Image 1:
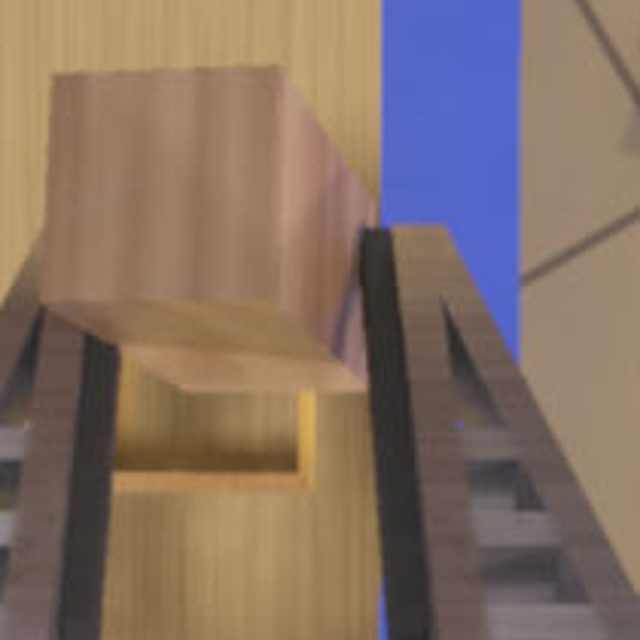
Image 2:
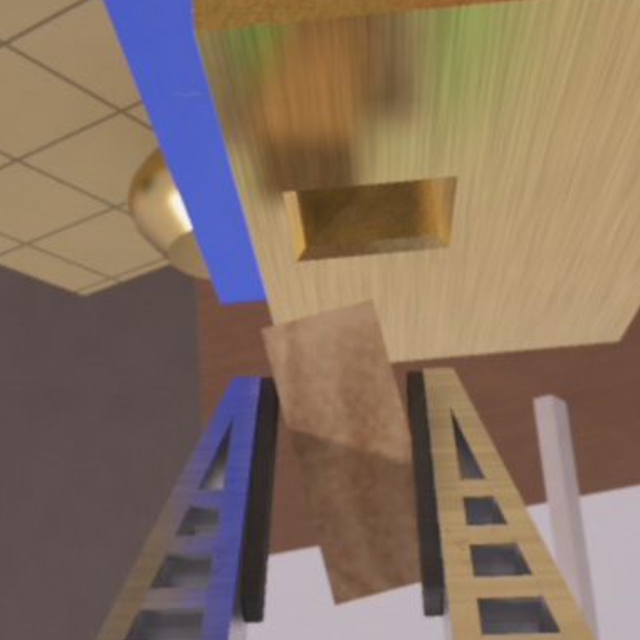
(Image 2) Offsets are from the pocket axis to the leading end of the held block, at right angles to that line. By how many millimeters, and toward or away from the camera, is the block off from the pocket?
5.5 mm away from the camera.

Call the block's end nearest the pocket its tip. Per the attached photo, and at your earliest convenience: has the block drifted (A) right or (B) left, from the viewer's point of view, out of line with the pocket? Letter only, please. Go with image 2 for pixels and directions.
B

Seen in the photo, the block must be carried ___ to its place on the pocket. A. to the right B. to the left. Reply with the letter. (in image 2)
A

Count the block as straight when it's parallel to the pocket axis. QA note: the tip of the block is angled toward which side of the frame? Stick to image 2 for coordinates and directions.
Left

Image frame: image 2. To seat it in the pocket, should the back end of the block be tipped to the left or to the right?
left

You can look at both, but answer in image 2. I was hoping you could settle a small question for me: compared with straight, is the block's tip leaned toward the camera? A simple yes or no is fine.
Yes
